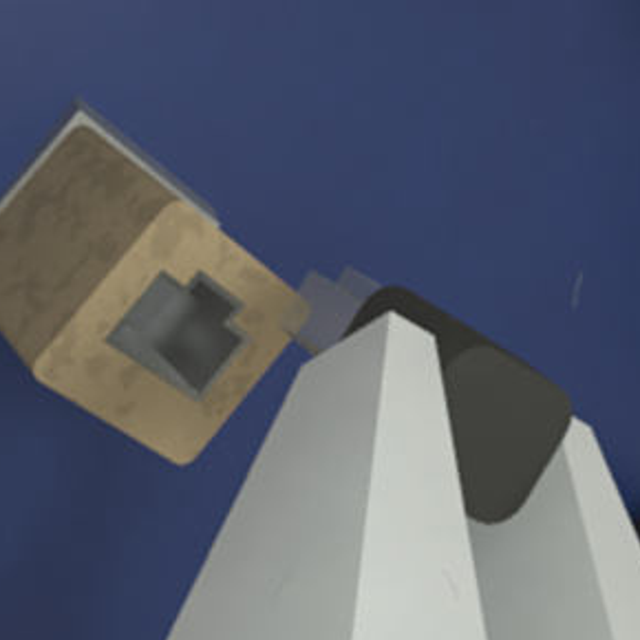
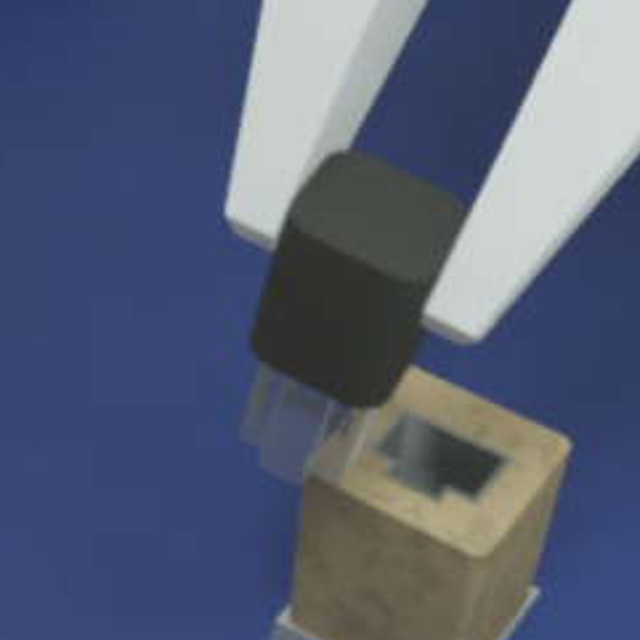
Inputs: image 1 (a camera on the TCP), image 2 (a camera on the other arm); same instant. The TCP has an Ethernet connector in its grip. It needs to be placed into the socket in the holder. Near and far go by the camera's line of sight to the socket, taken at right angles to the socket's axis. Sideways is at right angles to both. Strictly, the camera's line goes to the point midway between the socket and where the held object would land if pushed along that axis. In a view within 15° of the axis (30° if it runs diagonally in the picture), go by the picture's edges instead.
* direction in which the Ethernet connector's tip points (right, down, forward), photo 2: [-0.20, 0.60, 0.78]

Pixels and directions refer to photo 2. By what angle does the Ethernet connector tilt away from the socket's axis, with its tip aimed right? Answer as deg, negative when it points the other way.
-9
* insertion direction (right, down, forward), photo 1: [-0.57, -0.35, 0.74]

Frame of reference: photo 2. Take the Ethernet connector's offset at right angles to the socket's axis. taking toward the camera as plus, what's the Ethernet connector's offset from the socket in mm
+5 mm

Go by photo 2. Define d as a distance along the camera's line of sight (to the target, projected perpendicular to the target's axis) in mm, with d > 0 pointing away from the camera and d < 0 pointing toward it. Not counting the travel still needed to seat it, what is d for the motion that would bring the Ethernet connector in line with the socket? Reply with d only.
5
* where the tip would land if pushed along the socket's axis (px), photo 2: (297, 469)
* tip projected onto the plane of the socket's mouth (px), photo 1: (318, 306)
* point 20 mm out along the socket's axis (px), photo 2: (467, 309)
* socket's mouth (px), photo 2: (439, 454)
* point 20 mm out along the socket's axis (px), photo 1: (274, 431)
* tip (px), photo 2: (300, 443)
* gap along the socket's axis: 4 mm
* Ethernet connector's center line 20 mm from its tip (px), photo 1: (422, 386)
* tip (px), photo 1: (336, 320)

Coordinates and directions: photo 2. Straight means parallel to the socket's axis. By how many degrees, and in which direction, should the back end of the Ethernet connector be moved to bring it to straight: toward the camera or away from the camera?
5°, away from the camera
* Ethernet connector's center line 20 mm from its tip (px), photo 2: (346, 310)

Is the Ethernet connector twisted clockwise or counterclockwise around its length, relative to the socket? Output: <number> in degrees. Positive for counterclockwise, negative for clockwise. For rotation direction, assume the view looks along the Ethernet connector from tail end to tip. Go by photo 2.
8

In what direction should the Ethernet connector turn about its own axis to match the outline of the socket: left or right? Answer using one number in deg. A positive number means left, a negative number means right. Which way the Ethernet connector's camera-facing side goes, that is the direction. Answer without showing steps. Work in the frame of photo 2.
8
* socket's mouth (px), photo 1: (180, 338)

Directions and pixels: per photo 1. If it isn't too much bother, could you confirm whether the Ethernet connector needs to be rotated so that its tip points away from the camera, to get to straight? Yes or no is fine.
No

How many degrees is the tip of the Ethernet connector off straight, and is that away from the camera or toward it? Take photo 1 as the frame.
10°, away from the camera
